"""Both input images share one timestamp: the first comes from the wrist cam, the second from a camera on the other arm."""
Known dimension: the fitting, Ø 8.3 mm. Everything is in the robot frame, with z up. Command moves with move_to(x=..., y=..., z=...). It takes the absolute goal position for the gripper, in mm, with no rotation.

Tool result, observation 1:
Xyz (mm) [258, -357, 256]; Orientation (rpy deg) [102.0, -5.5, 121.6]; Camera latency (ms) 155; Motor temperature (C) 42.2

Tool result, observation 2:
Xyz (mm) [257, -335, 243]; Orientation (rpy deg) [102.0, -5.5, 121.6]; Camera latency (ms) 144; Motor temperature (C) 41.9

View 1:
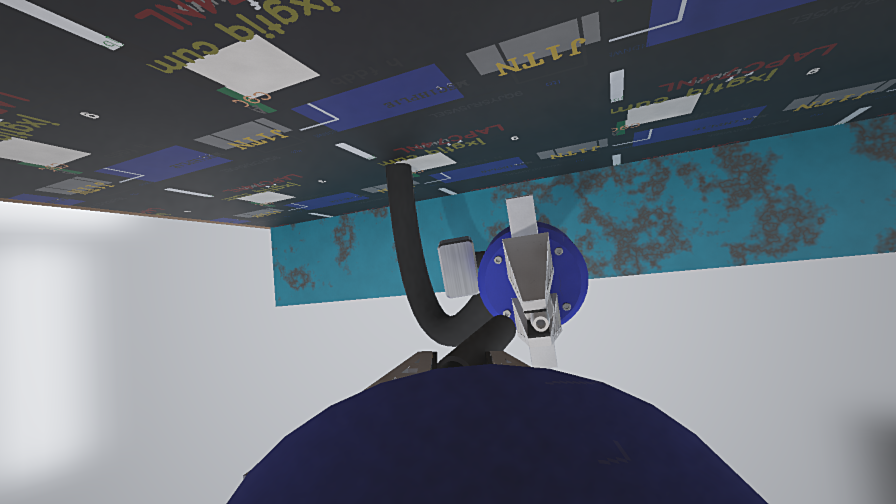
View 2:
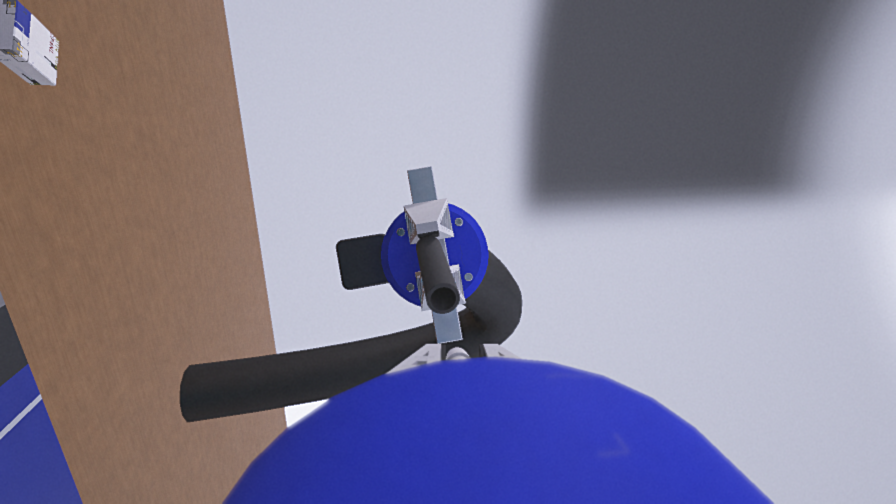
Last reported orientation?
[102.0, -5.5, 121.6]

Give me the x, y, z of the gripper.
[257, -335, 243]
